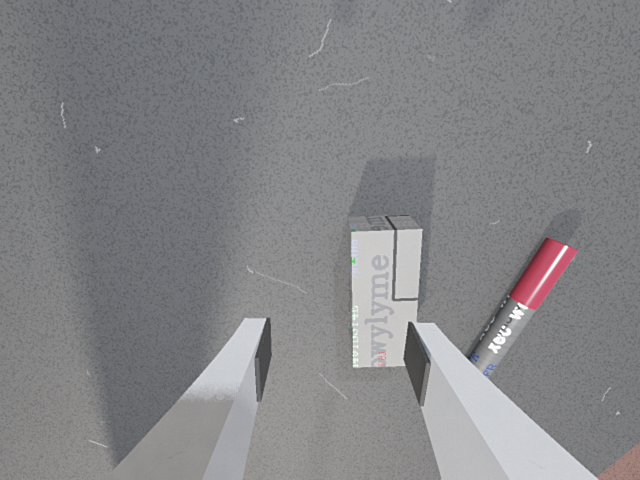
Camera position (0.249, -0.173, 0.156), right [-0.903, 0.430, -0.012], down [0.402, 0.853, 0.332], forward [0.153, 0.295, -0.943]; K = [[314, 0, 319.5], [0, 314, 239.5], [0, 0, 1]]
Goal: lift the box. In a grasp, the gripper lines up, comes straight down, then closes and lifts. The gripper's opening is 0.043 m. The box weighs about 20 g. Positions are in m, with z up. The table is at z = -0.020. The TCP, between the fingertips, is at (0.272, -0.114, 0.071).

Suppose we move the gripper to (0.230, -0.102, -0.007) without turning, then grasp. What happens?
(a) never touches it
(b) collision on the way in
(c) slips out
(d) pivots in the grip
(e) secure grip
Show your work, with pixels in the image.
Open fingertips: (370, 237) and (449, 239)
Their height above the table: 0.013 m
Way in: a finger hits the box at (373, 259).
Answer: b
